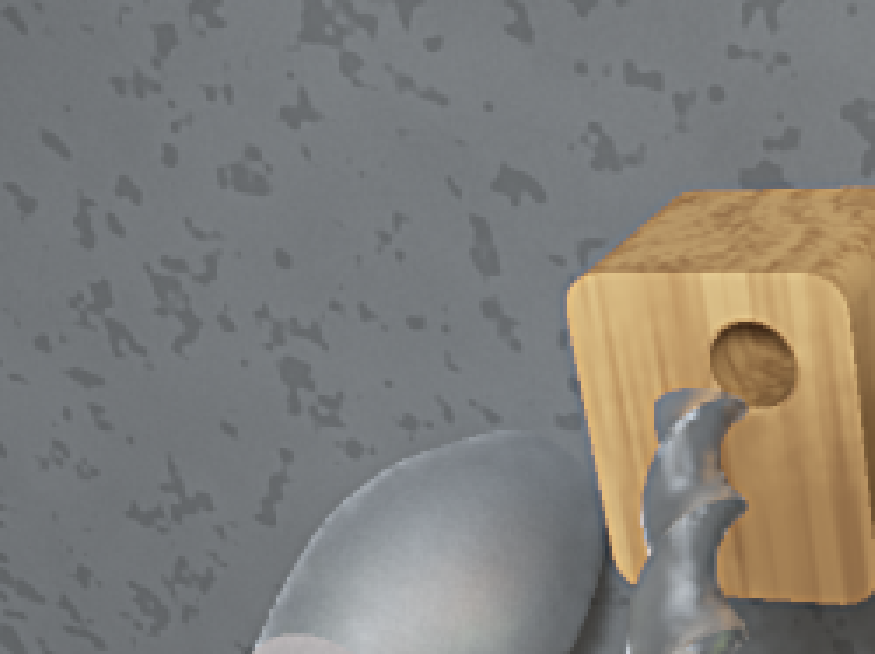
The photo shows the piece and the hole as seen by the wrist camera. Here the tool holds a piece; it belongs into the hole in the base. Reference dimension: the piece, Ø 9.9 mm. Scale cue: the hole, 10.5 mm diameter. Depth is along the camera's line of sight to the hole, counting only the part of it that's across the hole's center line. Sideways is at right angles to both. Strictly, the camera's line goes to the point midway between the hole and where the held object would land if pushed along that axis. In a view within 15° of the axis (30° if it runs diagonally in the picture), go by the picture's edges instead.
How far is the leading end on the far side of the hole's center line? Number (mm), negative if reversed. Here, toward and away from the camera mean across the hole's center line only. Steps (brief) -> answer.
Leading end at (701, 407), hole at (751, 367)
Gap along the axis ≈ 17.7 mm
Pushed straight in, it lands at (759, 343)
Its miss has a component of 23.6 px nearer to the camera
Scale that way ≈ 7.64 px/mm
Offset = 23.6 / 7.64 = 3.1 mm
Answer: -3.1

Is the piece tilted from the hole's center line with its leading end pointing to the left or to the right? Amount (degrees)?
13 degrees left

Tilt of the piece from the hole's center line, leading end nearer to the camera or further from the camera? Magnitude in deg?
17 degrees further
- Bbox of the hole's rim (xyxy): [708, 324, 795, 409]
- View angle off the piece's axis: 21 degrees
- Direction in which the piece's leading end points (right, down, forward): [0.00, -0.49, 0.87]
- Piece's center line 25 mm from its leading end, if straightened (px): (602, 516)
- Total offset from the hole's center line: 3.3 mm
